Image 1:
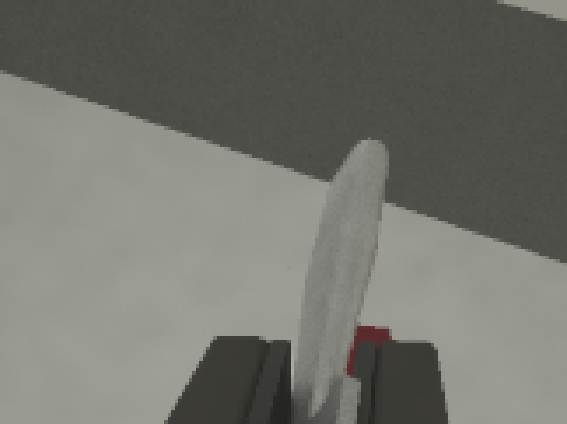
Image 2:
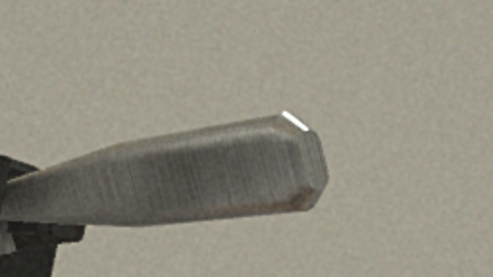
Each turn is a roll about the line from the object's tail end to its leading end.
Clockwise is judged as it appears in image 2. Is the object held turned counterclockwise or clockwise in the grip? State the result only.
Counterclockwise
